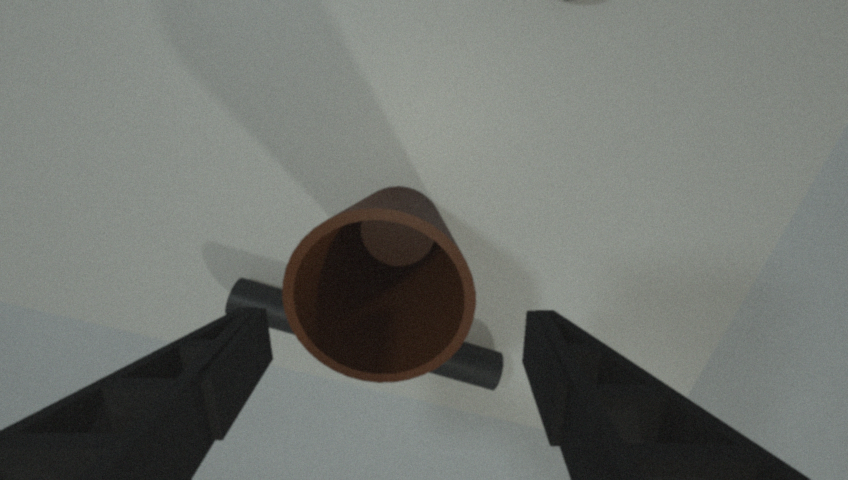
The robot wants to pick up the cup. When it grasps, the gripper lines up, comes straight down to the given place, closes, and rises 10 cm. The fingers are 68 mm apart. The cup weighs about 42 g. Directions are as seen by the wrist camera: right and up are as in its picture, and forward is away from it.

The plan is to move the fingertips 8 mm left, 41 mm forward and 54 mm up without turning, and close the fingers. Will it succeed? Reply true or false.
false

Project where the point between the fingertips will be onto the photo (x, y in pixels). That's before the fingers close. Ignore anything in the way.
[382, 163]

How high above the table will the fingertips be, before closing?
41 mm
